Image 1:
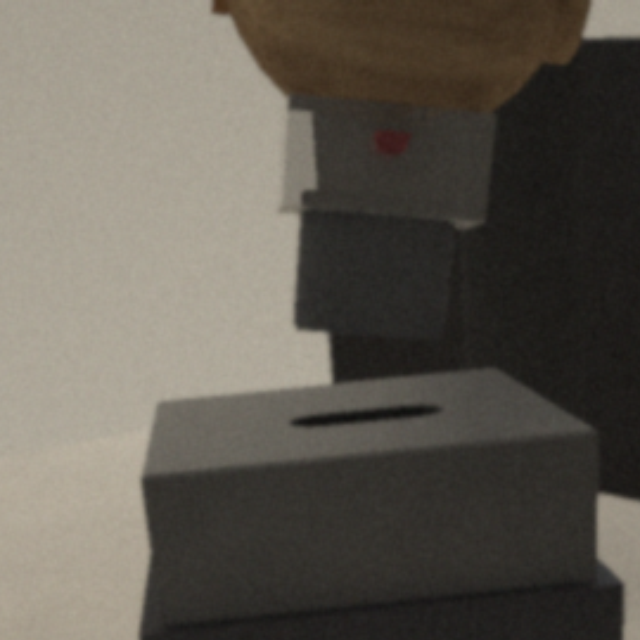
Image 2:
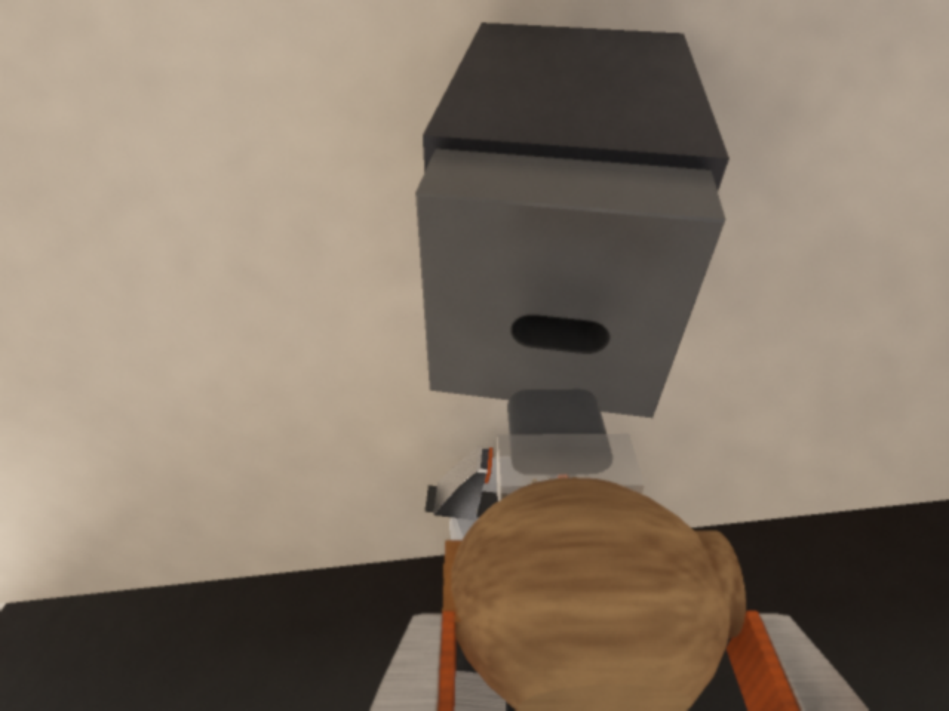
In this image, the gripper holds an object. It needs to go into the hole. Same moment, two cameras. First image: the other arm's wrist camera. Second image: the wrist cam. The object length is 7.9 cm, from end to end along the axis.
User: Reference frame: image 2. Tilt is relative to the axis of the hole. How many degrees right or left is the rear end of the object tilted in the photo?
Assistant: 9.8° right.
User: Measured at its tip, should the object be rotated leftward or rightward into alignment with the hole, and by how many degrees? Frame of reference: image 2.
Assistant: Rightward, 9.8°
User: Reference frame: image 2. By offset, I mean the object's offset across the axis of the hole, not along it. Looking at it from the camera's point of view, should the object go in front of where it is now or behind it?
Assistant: front
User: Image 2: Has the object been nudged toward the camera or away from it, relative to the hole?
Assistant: Away from it
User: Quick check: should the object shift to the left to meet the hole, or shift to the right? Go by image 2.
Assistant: It should shift to the right.
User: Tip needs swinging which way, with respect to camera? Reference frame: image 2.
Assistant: Toward the camera.
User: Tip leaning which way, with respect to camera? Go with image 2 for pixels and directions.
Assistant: Away from the camera.
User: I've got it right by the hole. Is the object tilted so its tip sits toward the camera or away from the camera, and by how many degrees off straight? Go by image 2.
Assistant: Tip away from the camera, 5.6°
